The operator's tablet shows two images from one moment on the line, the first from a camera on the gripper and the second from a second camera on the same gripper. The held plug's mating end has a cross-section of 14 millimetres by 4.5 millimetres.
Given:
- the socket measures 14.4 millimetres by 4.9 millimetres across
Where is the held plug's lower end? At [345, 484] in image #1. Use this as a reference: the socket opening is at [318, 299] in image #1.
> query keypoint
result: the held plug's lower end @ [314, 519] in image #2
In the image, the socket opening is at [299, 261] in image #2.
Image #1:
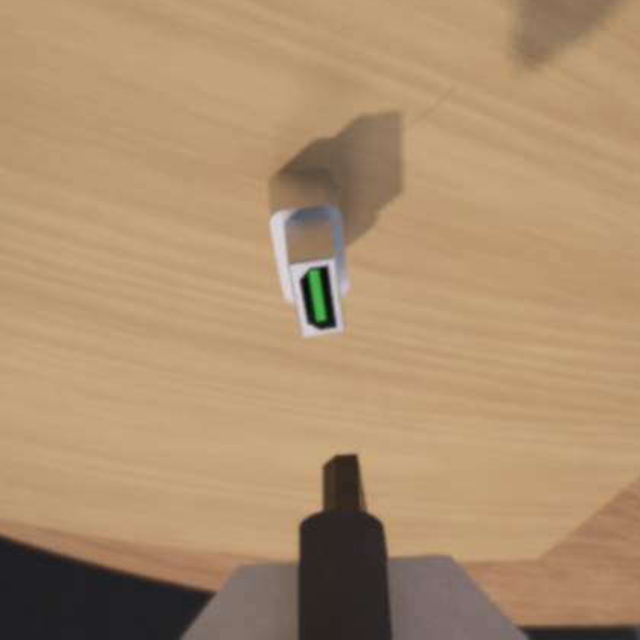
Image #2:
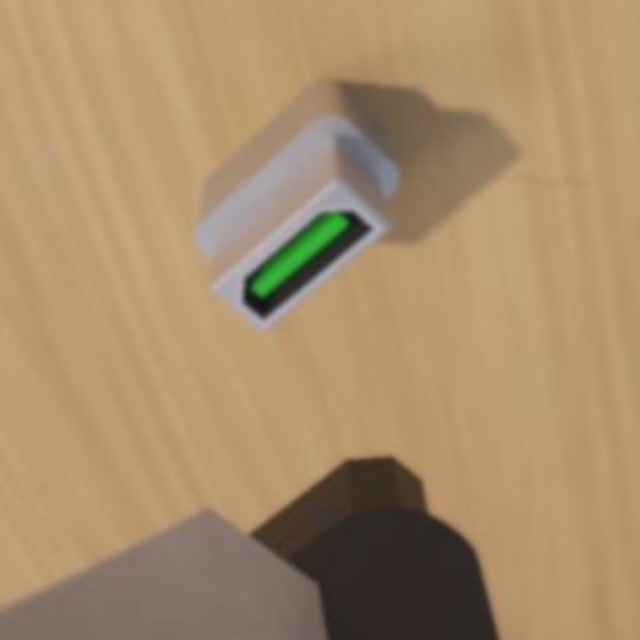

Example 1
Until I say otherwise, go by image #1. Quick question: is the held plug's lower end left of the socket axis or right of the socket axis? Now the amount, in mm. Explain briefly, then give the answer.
Tip at [345, 484], socket at [318, 299]
Gap along the axis ≈ 32.6 mm
Pushed straight in, it lands at [313, 300]
Its miss has a component of 4.6 px left
Scale that way ≈ 6.42 px/mm
Offset = 4.6 / 6.42 = 0.7 mm
=> left, 0.7 mm
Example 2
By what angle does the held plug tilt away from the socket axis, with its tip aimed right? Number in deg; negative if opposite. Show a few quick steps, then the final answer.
Tip at [345, 484]
10 mm back along its center line: [347, 554]
If it were straight, that would be at [359, 555]
The difference has a component of 12.0 px left
At about 8.57 px/mm, that's 12.0 / 8.57 = 1.4 mm
Its tail end leans asin(1.4 / 10) = 8° that way, so its tip points right
=> +8
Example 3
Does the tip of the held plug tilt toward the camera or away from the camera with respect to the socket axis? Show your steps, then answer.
If it were straight, the held plug would be seen about 61° from end-on
It's seen about 57° from end-on
Its tail end leans 61 - 57 = 4° toward the camera, so its tip points away from the camera
=> away
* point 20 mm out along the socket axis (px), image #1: [335, 404]
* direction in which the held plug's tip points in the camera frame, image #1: [-0.11, -0.56, 0.82]
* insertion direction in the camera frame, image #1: [-0.25, -0.61, 0.75]
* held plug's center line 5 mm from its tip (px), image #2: [316, 571]
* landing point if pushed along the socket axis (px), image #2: [294, 256]
